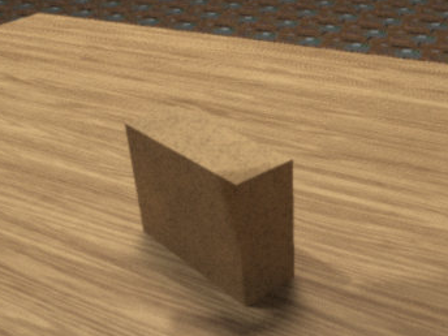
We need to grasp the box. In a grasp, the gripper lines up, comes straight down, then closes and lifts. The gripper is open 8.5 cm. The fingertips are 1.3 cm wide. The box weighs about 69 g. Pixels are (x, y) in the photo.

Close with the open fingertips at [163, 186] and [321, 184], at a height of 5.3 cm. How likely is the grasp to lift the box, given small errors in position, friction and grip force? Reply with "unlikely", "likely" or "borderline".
borderline
